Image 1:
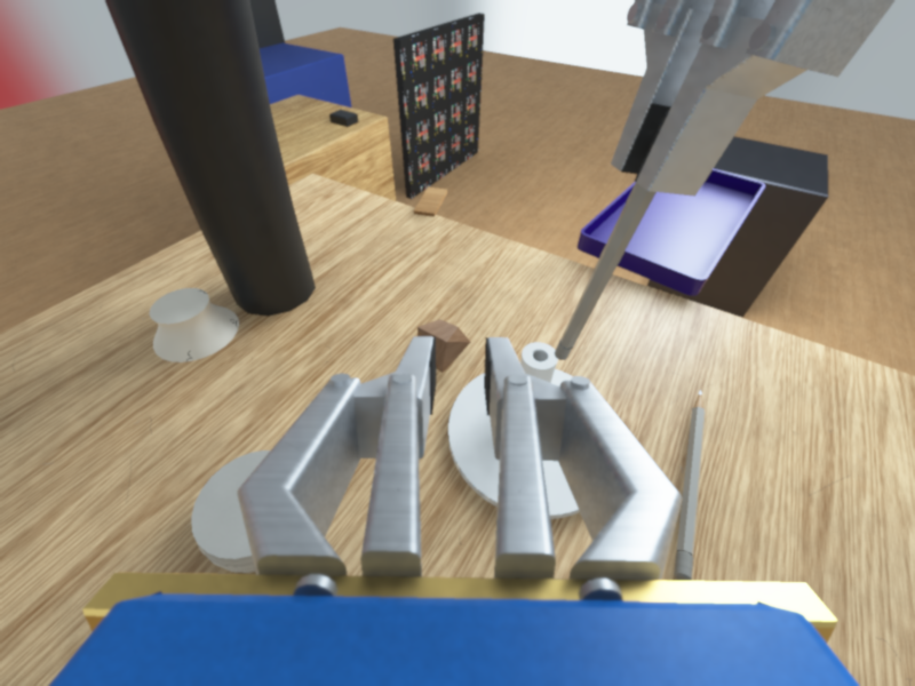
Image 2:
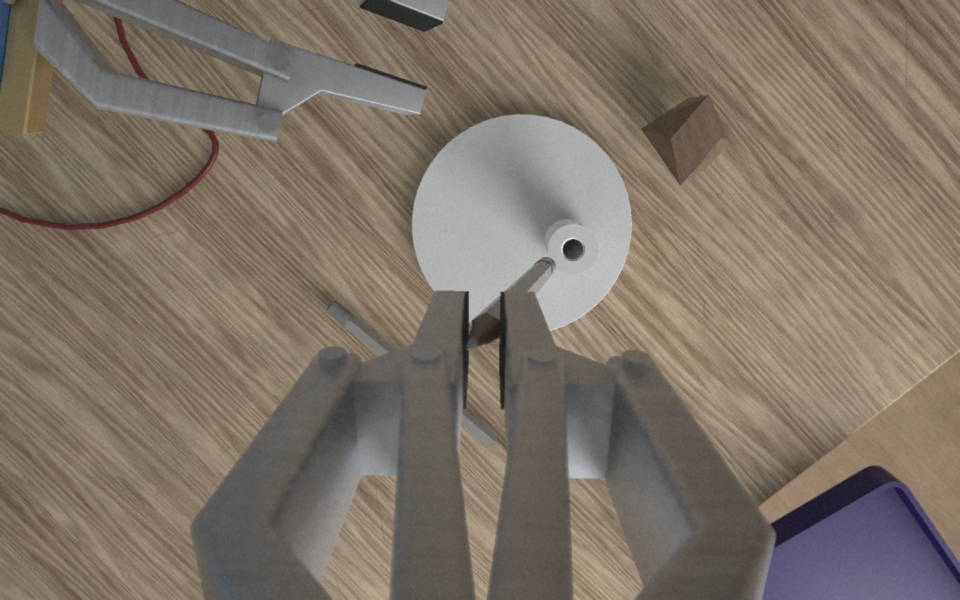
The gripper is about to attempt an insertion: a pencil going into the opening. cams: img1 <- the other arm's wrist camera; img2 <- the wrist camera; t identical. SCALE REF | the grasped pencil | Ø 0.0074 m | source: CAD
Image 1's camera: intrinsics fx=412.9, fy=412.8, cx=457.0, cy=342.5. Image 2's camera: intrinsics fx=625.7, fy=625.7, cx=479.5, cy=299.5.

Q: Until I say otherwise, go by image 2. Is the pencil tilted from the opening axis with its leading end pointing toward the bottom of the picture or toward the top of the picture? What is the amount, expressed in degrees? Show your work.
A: Leading end at [546, 266]
50 mm back along its center line: [525, 288]
If it were straight, that would be at [552, 286]
The difference has a component of 2.1 px toward the bottom of the picture
At about 3.27 px/mm, that's 2.1 / 3.27 = 0.6 mm
Its tail end leans asin(0.6 / 50) = 1° that way, so its leading end points toward the top of the picture
Answer: 1 degree up
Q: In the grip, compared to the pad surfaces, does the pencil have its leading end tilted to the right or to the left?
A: right
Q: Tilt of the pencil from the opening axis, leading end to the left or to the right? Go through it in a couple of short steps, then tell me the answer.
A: Leading end at [546, 266]
50 mm back along its center line: [525, 288]
If it were straight, that would be at [552, 286]
The difference has a component of 27.0 px to the left
At about 3.33 px/mm, that's 27.0 / 3.33 = 8.1 mm
Its tail end leans asin(8.1 / 50) = 9° that way, so its leading end points to the right
Answer: right
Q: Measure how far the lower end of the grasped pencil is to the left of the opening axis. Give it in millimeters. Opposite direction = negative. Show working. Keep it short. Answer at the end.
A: Leading end at [546, 266], opening at [573, 249]
Gap along the axis ≈ 10.2 mm
Pushed straight in, it lands at [545, 262]
Its miss has a component of 27.0 px to the left
Scale that way ≈ 2.56 px/mm
Offset = 27.0 / 2.56 = 10.5 mm
Answer: 10.5
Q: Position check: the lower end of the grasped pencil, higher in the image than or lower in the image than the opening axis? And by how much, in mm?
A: 5.4 mm lower
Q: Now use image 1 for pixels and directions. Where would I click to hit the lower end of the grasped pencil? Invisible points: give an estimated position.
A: [560, 355]
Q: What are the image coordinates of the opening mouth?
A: [540, 355]
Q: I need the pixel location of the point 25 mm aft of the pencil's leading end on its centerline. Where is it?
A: [575, 326]
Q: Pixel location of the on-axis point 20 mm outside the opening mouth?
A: [546, 329]
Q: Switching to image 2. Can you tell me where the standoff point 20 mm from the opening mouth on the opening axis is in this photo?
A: [577, 254]
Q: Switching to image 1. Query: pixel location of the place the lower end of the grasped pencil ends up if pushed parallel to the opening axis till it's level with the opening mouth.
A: [556, 367]
